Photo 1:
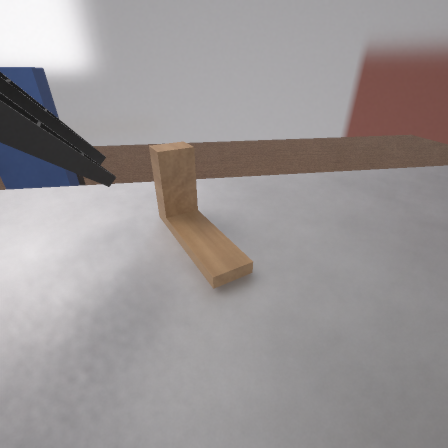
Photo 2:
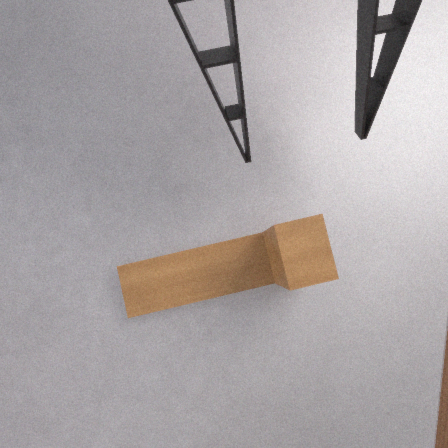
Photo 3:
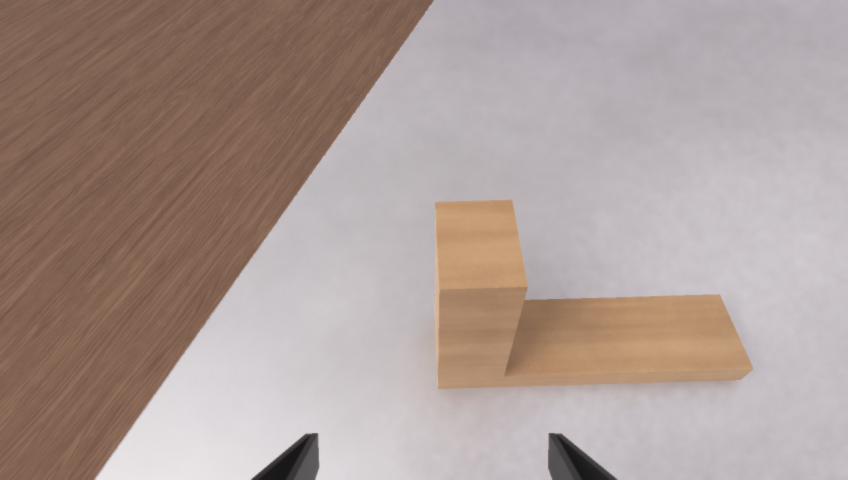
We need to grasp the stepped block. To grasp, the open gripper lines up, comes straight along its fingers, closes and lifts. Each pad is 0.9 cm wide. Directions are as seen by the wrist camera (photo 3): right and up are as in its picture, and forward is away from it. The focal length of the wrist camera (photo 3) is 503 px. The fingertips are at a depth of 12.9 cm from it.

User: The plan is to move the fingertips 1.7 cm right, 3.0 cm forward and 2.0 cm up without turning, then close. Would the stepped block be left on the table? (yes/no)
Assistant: yes
